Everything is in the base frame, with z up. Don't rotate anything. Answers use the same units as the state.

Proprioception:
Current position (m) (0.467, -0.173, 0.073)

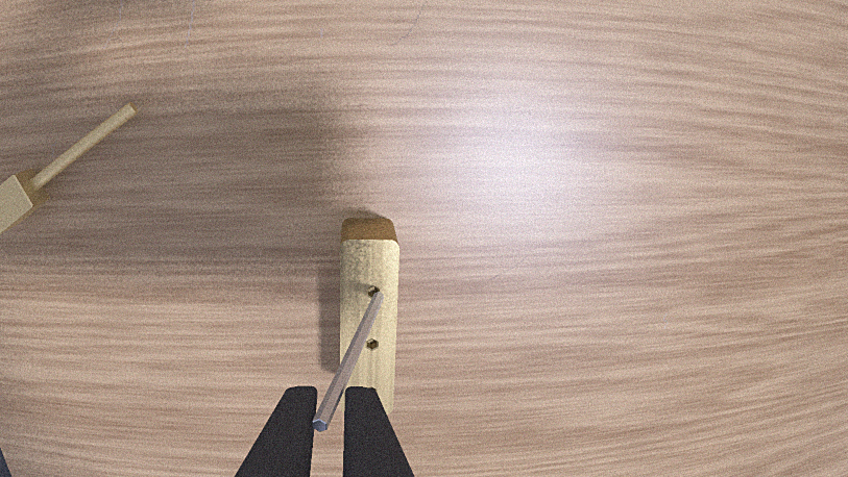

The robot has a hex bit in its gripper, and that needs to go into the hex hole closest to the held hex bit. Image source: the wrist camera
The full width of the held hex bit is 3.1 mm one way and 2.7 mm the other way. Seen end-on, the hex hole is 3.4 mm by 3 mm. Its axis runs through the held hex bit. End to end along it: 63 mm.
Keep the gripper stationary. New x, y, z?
(0.467, -0.173, 0.073)
